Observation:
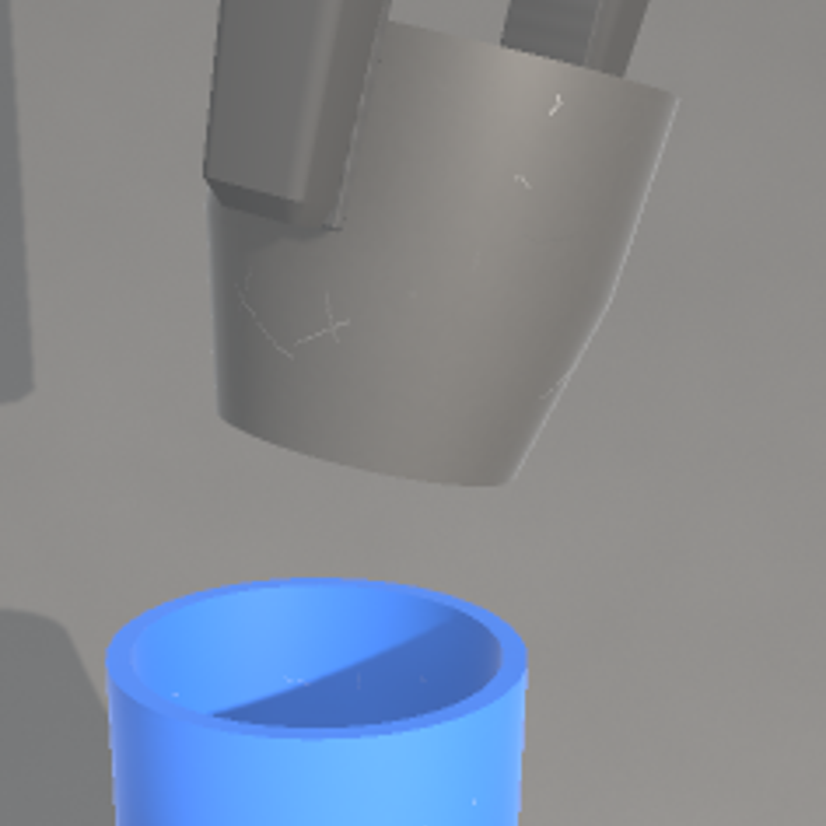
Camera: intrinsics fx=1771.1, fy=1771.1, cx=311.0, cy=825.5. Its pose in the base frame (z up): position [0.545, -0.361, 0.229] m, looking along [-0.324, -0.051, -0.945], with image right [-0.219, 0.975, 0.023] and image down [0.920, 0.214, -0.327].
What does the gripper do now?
Swing the grasped plug's tail end 12° left and 6° to the near side, pivoting on its leading end. Move the grasped plug 4.2 mm left and 3.3 mm to the far side. Then push it straight in.
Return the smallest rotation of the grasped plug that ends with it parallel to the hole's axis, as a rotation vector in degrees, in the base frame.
[8, 7, 9]
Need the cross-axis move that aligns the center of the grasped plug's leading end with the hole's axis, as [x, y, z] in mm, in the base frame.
[-1.5, -4.5, -2.4]
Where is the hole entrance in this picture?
(316, 650)
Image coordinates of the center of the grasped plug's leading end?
(365, 441)
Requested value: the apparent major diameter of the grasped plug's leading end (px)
307
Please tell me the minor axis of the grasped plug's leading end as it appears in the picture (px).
53
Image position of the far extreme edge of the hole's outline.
(318, 585)
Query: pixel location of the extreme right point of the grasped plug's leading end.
(514, 474)
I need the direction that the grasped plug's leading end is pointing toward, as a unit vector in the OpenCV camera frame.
[-0.21, 0.90, 0.38]
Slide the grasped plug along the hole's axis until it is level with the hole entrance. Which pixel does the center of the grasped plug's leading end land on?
(363, 664)
